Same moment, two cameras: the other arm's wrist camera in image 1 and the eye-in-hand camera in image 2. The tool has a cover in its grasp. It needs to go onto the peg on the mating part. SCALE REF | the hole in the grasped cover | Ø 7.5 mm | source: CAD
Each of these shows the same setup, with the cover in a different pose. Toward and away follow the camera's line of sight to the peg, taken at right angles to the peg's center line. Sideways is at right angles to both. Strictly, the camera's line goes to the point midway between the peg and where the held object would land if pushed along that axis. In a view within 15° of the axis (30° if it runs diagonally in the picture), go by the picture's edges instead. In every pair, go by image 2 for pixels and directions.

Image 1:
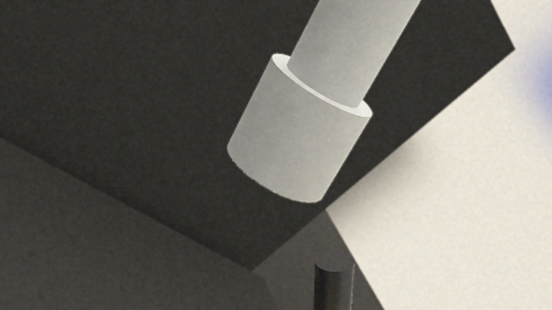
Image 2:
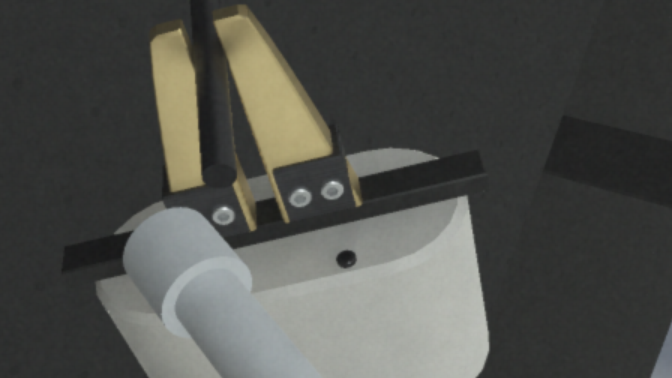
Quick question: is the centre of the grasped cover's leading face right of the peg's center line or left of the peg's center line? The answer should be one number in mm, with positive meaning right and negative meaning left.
-10

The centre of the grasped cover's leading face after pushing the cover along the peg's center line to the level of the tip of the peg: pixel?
(165, 184)

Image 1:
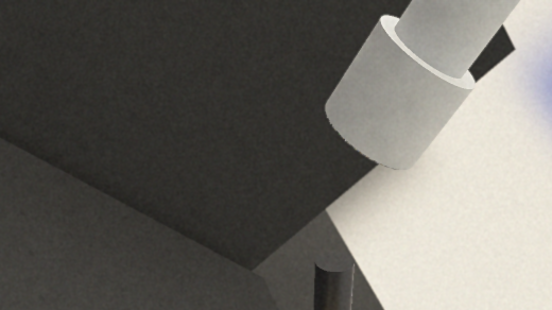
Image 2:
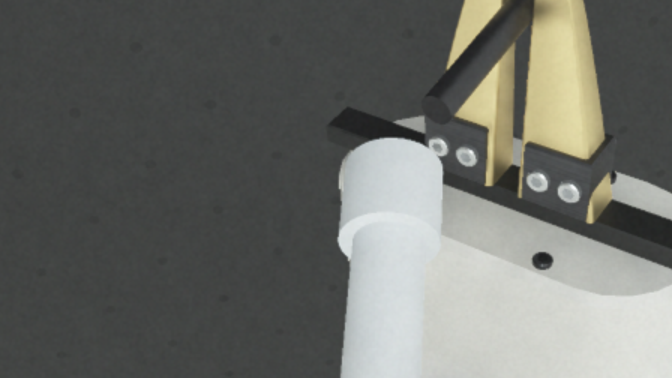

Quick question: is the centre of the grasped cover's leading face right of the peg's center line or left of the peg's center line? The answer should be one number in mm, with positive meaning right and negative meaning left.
1

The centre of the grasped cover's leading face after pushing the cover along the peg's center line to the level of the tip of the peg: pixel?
(454, 96)
